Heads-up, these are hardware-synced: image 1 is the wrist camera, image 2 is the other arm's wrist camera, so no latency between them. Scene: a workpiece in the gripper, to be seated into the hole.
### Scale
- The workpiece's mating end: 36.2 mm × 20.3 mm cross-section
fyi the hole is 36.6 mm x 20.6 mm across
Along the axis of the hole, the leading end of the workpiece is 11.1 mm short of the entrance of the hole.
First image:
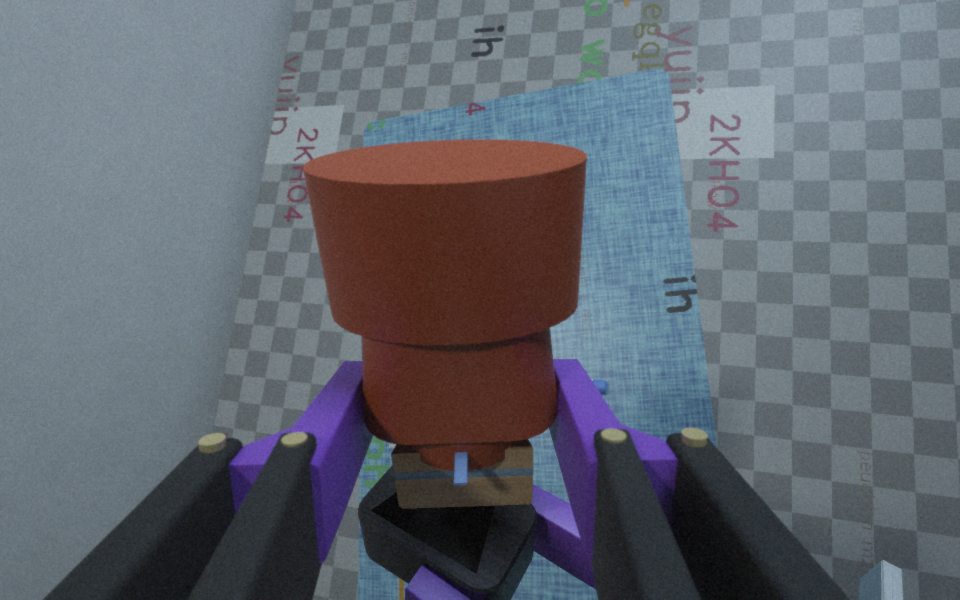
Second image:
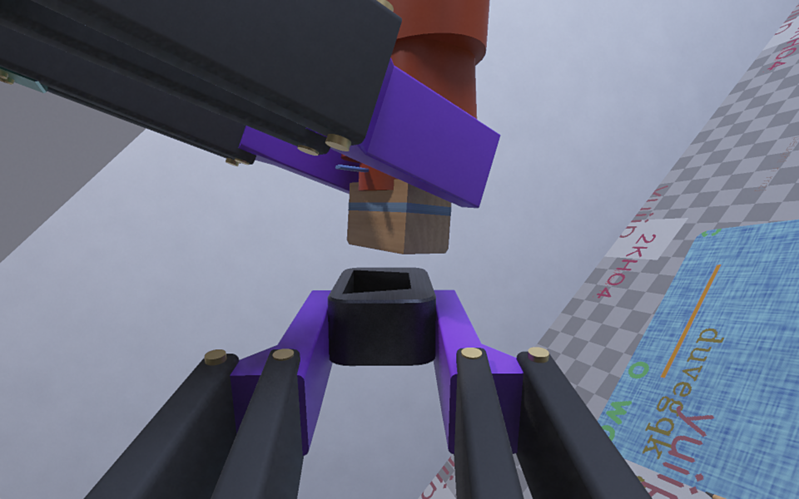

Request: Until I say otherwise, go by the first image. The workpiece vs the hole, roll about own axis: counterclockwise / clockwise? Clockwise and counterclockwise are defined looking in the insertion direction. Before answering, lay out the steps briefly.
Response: Across its tip, its midline runs from (408, 480) to (525, 476)
Matched to the hole, that would run from (419, 457) to (518, 502)
So it's rolled about 32° counterclockwise
Answer: counterclockwise

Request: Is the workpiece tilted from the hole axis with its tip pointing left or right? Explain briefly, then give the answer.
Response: Tip at (466, 478)
50 mm back along its center line: (456, 333)
If it were straight, that would be at (464, 345)
The difference has a component of 6.3 px left
At about 4.17 px/mm, that's 6.3 / 4.17 = 1.5 mm
Its rear end leans asin(1.5 / 50) = 2° that way, so its tip points right
Answer: right

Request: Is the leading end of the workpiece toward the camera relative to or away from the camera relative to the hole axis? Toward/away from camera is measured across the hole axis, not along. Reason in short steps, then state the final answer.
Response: The first image: tip at (466, 478), hole at (441, 512)
The second image: tip at (399, 249), hole at (379, 280)
Let g be the gap along the axis, d the offset away from the first image's camera, and s the offset to the right in the first image
s ≈ 7.6 mm
In the first image it looks 8.3 mm out along the axis: 0.55 g + 0.83 d - 0.03 s = 8.3
In the second image it looks 9.8 mm out along the axis: 0.98 g + 0.12 d - 0.18 s = 9.8
Solving: g = 11.0 mm, d = 3.0 mm
Answer: away

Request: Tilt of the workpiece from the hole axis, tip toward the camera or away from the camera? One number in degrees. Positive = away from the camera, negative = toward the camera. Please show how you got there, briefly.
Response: If it were straight, the workpiece would be seen about 37° from end-on
It's seen about 42° from end-on
Its rear end leans 42 - 37 = 5° away from the camera, so its tip points toward the camera
Answer: -5

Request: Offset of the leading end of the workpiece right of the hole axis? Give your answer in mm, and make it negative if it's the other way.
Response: 7.6

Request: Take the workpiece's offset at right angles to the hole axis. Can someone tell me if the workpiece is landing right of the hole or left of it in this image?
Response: It's landing right of it.

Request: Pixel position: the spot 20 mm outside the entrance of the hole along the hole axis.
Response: (438, 469)

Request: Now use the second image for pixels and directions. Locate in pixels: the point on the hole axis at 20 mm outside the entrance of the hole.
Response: (378, 220)

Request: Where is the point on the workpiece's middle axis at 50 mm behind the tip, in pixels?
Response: (409, 91)

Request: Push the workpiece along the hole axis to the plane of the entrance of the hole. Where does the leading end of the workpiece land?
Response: (399, 283)

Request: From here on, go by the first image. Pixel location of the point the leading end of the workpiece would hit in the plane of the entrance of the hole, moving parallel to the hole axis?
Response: (466, 502)
